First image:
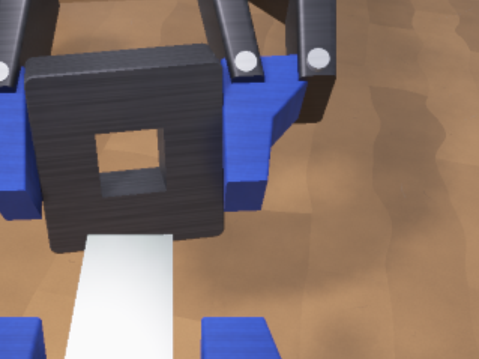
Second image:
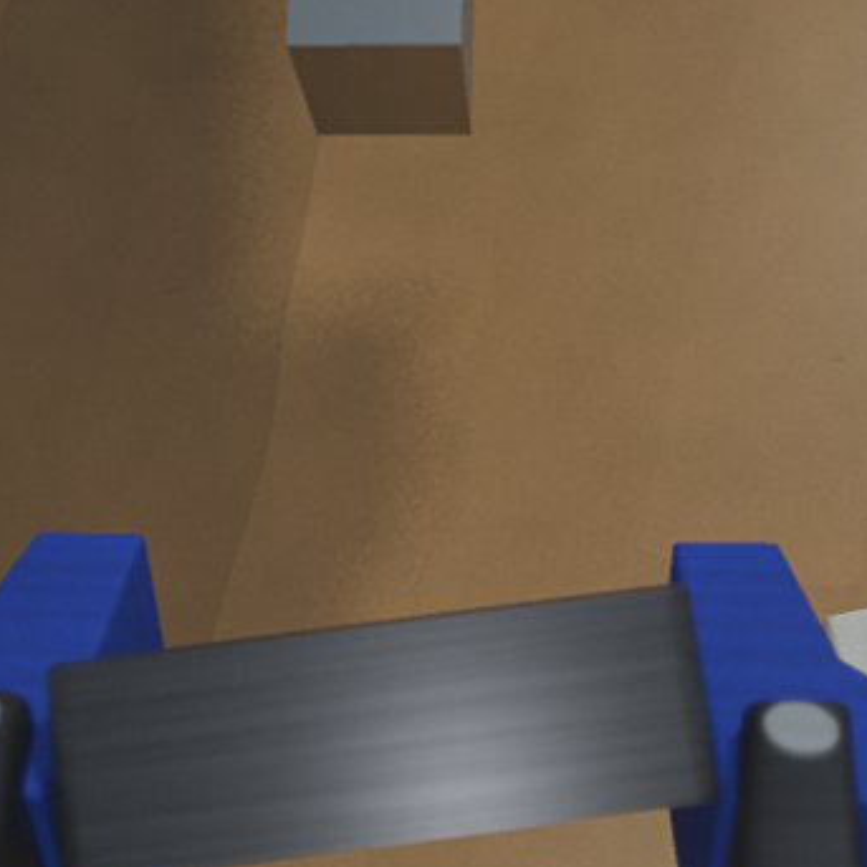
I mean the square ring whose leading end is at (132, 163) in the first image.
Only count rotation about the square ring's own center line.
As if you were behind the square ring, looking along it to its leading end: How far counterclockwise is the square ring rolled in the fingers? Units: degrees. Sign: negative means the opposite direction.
0
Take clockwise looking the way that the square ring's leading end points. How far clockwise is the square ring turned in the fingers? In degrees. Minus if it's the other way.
0
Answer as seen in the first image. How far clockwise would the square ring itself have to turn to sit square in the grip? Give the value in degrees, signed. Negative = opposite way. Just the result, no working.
0
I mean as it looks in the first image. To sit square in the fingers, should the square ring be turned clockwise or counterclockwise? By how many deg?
0°
